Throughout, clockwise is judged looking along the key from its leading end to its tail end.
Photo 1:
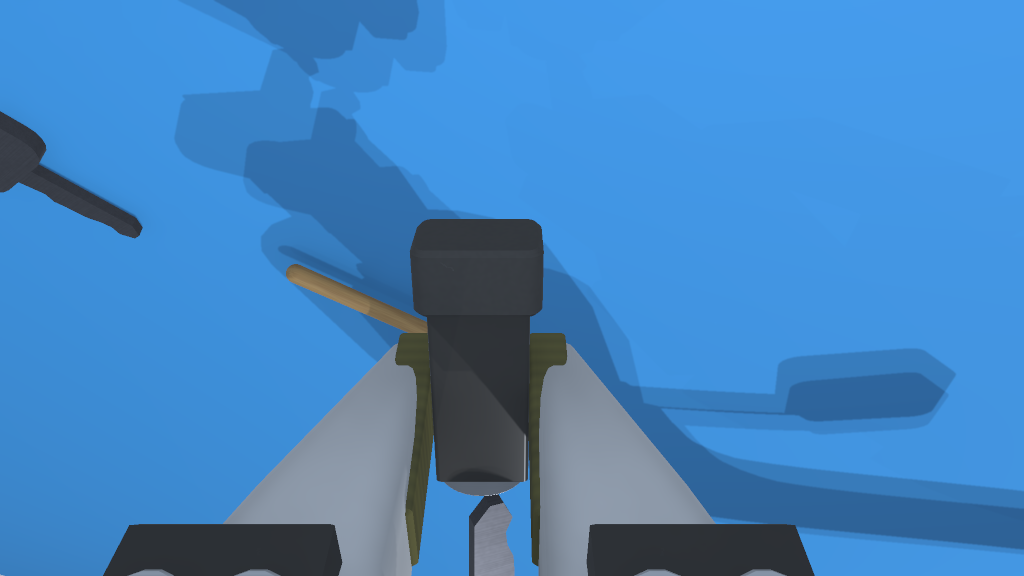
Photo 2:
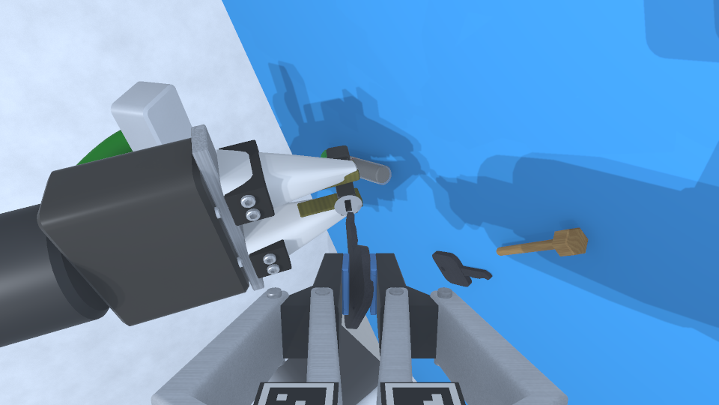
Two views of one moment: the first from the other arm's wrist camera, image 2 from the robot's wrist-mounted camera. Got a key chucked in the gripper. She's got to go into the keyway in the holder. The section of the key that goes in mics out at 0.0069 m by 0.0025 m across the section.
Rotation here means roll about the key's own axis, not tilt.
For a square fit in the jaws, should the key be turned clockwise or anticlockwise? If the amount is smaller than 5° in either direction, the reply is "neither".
Clockwise
